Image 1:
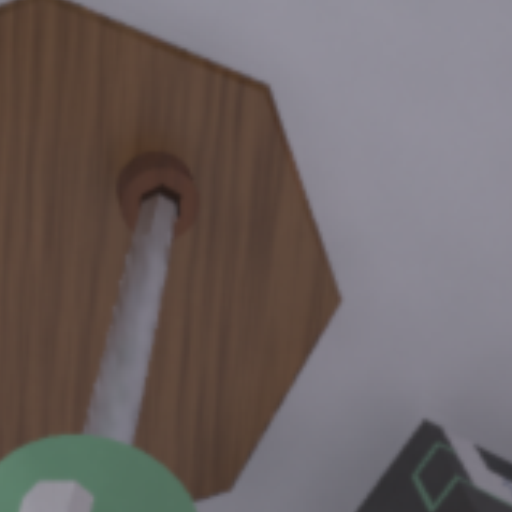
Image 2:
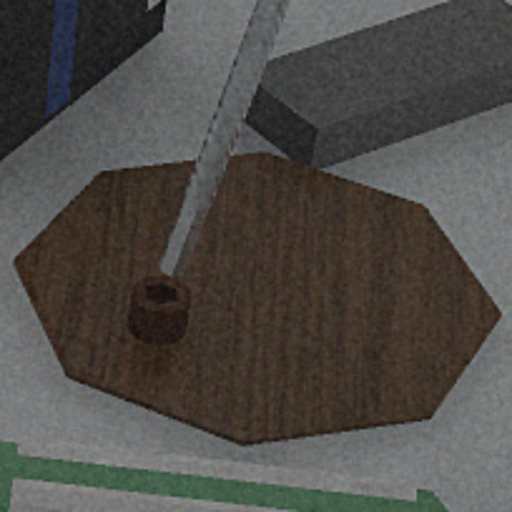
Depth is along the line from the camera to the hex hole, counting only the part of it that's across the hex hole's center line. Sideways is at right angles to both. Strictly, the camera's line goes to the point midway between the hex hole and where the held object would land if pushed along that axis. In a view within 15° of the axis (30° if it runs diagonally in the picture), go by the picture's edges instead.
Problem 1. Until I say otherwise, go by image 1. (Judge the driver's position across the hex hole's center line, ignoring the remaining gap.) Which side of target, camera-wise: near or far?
Near.

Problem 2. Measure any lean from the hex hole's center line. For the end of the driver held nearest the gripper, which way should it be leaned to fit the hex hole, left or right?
right

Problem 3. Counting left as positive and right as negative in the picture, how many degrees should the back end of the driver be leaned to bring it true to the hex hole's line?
-10°

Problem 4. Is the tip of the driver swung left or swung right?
It's swung right.
